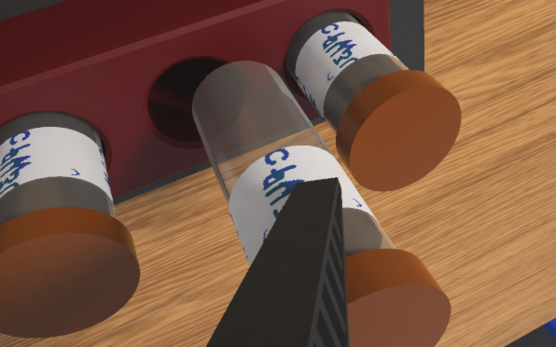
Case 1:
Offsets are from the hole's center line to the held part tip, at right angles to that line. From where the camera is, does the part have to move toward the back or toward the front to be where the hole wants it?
back
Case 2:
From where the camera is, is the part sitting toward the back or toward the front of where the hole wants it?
front
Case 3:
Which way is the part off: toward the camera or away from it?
Toward the camera, 1 mm.
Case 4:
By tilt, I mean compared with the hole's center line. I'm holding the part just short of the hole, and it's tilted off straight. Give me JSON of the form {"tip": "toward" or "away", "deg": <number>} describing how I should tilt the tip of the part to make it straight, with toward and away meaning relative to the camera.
{"tip": "toward", "deg": 1.7}
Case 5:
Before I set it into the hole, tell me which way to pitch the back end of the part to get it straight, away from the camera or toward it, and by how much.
Away from the camera by 1.7°
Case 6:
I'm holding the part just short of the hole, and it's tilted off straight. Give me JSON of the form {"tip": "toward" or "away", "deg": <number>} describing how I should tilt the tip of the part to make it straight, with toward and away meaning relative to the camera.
{"tip": "toward", "deg": 1.7}
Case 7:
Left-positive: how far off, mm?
-10 mm
